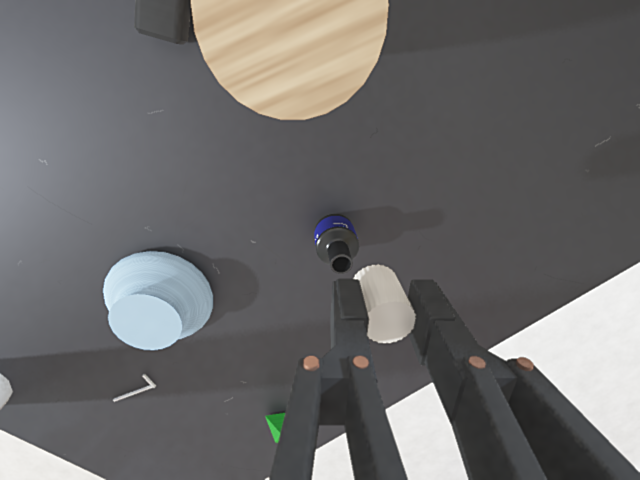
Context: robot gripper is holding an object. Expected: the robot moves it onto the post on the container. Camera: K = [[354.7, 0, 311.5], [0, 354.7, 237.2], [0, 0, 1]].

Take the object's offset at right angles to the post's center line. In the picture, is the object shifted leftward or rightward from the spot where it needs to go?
It's shifted rightward.
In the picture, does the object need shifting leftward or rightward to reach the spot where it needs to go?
It needs shifting leftward.
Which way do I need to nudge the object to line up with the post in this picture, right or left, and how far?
Left, 14.4 mm
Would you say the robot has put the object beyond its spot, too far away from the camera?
No
